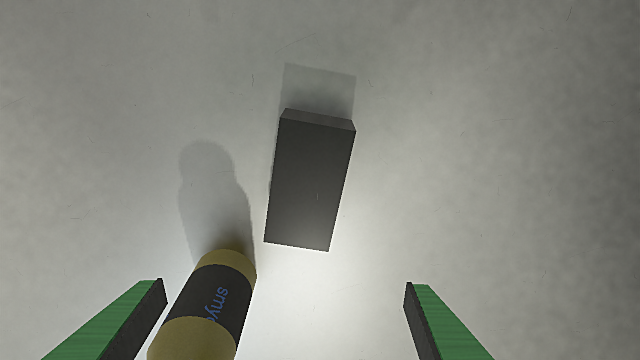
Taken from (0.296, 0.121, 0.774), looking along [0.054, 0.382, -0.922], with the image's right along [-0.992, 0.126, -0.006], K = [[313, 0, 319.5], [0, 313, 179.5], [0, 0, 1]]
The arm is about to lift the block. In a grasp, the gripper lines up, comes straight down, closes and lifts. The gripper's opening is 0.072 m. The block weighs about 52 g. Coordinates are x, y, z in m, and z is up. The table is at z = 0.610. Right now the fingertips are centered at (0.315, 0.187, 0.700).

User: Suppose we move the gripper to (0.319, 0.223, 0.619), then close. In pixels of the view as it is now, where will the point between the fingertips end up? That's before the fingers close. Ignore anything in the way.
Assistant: (304, 242)

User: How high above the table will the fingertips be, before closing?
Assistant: 0.009 m

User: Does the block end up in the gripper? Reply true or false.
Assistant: false
